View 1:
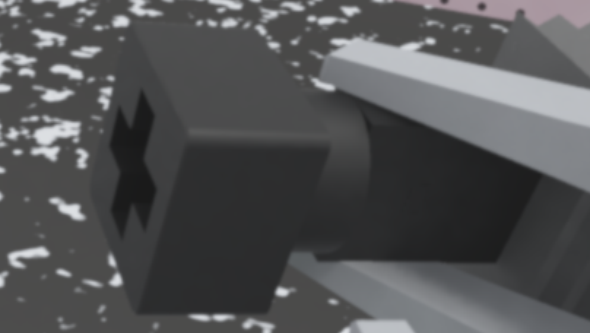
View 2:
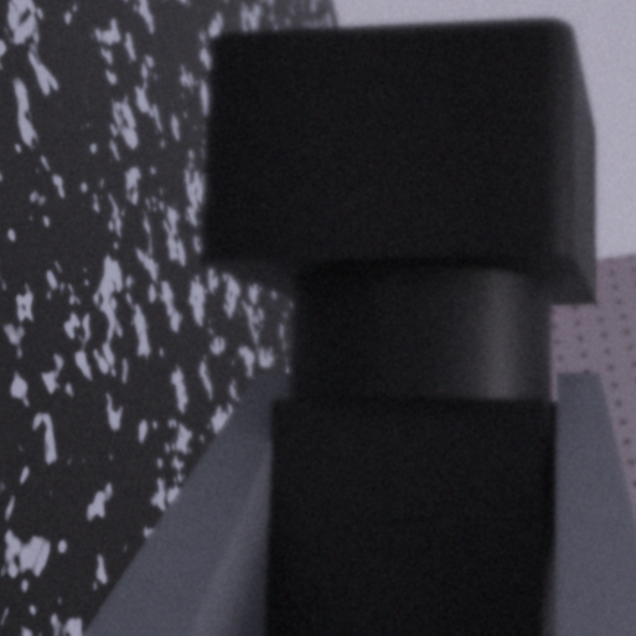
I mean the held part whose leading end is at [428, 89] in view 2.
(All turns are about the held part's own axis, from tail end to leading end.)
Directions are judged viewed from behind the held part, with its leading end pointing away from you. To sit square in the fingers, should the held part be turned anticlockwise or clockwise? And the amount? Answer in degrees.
Clockwise, 6°
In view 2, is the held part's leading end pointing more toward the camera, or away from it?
Away
